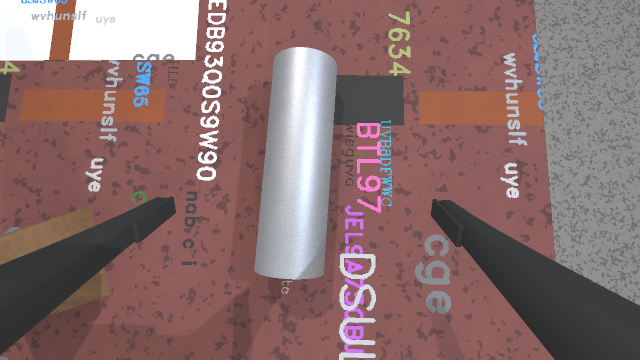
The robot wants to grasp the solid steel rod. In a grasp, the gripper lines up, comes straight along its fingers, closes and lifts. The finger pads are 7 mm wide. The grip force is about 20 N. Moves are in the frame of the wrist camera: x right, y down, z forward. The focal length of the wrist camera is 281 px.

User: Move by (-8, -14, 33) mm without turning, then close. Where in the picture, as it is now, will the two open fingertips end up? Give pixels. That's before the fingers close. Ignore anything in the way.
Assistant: (192, 172) and (391, 174)

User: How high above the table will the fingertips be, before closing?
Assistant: 37 mm

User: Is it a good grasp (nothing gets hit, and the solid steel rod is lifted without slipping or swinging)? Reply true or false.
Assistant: false

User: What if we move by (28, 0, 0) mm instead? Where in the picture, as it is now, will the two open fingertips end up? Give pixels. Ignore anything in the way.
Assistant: (243, 204) and (501, 207)

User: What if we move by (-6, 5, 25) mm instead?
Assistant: (188, 209) and (398, 211)

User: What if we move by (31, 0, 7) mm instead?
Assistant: (253, 203) and (497, 205)

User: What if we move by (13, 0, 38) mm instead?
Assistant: (235, 198) and (428, 200)

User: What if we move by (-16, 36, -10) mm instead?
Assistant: (119, 301) and (398, 307)

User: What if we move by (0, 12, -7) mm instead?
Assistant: (165, 236) and (438, 239)
